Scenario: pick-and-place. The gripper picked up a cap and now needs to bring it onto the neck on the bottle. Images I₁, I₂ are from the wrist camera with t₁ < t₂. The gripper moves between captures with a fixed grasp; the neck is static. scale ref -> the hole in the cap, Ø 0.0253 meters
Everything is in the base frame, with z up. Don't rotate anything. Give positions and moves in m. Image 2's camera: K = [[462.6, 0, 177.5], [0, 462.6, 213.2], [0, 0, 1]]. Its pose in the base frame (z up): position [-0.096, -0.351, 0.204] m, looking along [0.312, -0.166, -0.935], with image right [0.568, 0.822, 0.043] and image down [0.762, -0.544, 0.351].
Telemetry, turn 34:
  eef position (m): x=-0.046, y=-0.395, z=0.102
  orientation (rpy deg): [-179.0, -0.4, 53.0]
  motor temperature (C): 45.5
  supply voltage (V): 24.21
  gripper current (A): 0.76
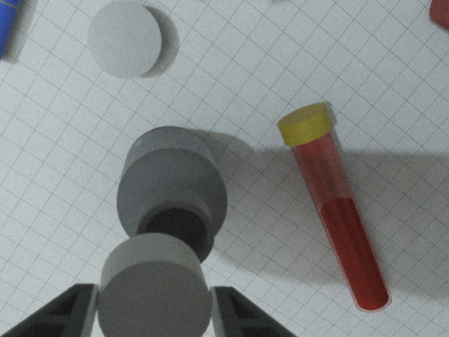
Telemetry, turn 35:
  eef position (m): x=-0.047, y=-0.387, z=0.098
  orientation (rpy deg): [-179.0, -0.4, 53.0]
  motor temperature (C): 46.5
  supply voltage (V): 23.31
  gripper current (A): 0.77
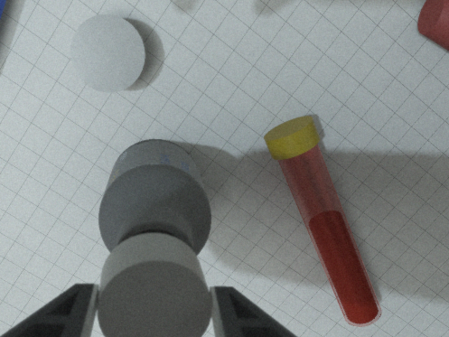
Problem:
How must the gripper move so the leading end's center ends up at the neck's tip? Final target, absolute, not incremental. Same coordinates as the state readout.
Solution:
x=-0.047, y=-0.386, z=0.087
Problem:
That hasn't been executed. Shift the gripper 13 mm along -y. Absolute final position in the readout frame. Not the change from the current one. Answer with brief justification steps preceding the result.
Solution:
Now at x=-0.047, y=-0.387, z=0.098
Move by x=0.000, y=-0.013, z=0.000
x: -0.047 + 0.000 = -0.047
y: -0.387 - 0.013 = -0.400
z: 0.098 + 0.000 = 0.098
Final answer: x=-0.047, y=-0.400, z=0.098
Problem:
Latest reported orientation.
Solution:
[-179.0, -0.4, 53.0]
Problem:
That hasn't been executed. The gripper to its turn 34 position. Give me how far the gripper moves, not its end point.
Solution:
x=0.001, y=-0.008, z=0.004
